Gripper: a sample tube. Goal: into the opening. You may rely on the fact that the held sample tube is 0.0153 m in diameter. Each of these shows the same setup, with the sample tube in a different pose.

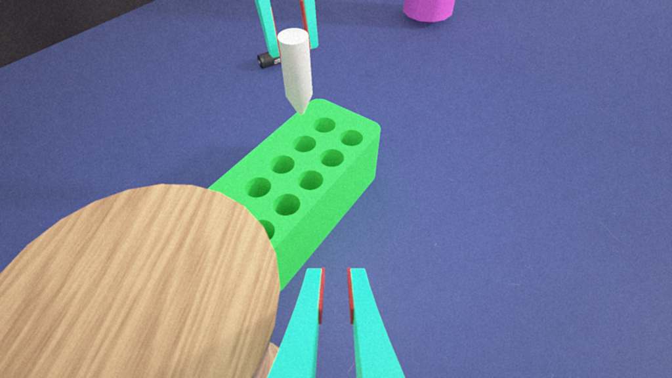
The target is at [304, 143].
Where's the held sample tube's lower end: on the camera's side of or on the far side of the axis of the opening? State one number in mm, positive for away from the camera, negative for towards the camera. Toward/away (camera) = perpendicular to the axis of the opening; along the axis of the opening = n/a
0.0

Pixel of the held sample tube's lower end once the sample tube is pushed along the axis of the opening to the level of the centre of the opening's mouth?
[304, 143]

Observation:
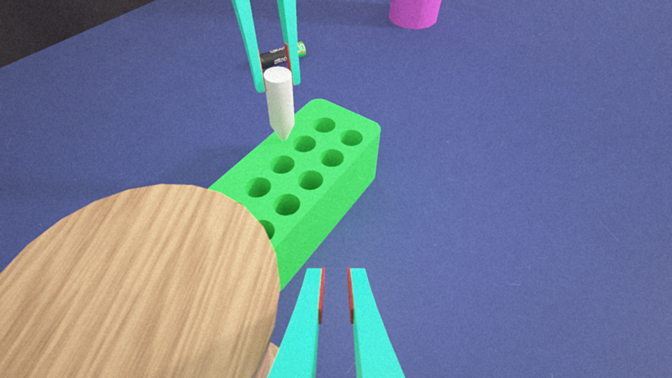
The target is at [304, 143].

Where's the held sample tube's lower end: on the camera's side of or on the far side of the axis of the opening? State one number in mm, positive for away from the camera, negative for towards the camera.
4.8

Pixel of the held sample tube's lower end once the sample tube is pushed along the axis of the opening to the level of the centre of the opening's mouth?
[284, 141]

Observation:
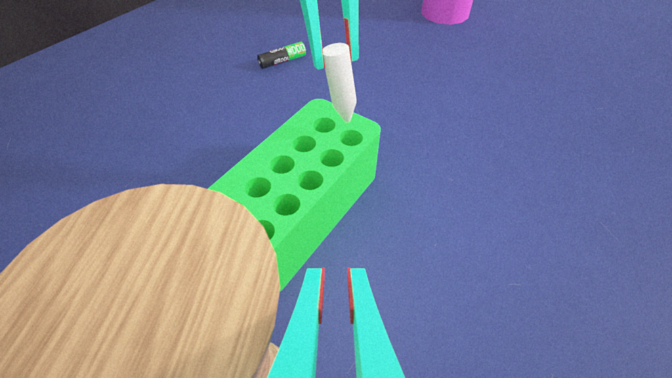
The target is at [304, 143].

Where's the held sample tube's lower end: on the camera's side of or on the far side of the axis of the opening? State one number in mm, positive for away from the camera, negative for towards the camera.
8.8

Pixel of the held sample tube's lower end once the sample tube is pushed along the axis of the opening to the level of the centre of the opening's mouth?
[347, 133]
